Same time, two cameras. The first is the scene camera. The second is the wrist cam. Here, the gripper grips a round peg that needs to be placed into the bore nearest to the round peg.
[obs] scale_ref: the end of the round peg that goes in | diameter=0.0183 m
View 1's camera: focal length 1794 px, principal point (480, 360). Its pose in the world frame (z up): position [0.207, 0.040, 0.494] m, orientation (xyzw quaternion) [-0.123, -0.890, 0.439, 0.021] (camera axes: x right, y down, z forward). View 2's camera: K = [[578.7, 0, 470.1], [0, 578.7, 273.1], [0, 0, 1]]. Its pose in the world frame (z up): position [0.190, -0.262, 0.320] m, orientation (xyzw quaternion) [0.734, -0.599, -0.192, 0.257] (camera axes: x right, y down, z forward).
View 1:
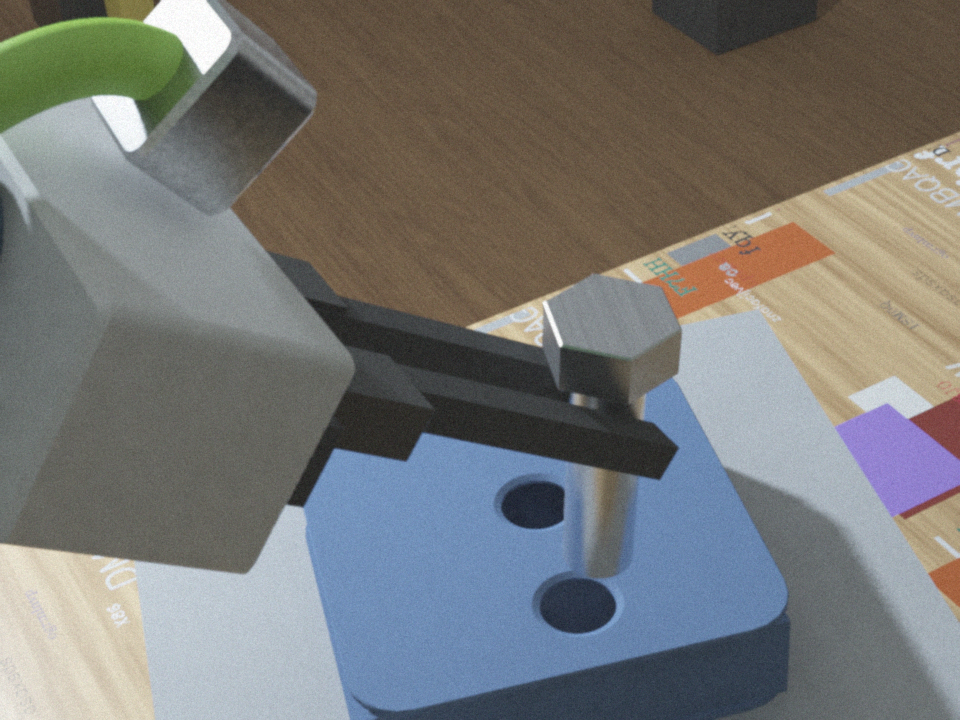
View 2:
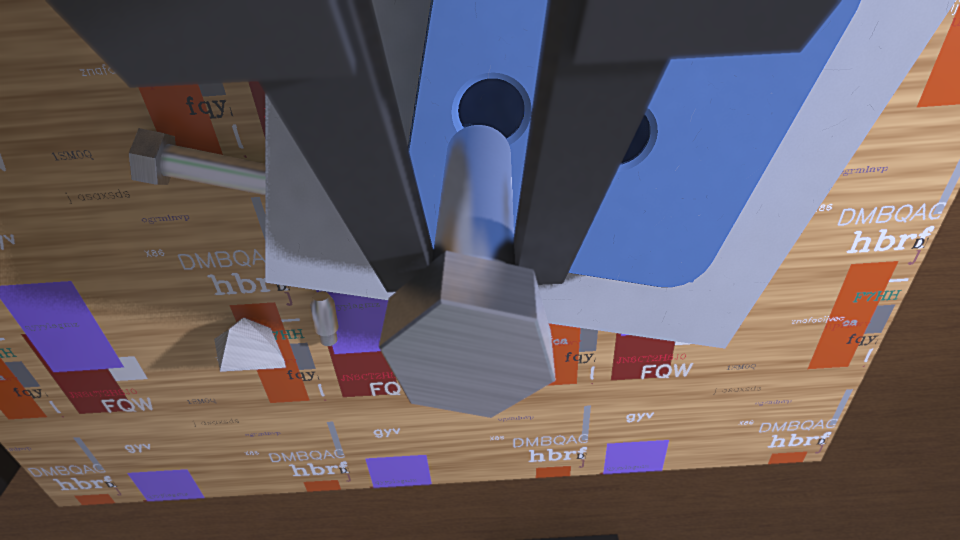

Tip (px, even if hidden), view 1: (597, 558)
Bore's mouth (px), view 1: (577, 602)
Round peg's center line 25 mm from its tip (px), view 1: (601, 488)
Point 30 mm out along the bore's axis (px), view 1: (573, 520)
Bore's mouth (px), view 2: (491, 112)
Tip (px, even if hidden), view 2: (478, 151)
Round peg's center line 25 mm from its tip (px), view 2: (476, 199)
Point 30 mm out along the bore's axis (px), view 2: (497, 156)
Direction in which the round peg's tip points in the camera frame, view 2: [0.03, -0.65, 0.76]
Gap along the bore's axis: 18.5 mm
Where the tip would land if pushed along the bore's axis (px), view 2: (476, 125)
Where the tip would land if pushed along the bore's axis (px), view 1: (599, 608)
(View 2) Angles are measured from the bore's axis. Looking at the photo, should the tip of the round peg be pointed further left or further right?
It should be pointed further left.
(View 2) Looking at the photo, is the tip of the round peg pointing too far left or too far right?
It's pointing too far right.
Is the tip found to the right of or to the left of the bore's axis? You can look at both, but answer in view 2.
Left
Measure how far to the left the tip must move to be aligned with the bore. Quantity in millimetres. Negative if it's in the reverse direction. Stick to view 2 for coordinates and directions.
-5.0
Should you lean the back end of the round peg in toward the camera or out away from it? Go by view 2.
toward
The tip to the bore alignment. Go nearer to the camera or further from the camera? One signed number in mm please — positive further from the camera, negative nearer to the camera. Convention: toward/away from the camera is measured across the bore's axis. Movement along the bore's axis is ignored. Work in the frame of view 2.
-3.4
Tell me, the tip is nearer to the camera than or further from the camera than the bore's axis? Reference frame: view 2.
Further
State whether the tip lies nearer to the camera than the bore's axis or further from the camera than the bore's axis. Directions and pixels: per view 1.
Nearer
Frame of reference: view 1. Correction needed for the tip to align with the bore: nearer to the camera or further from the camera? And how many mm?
2.3 mm further
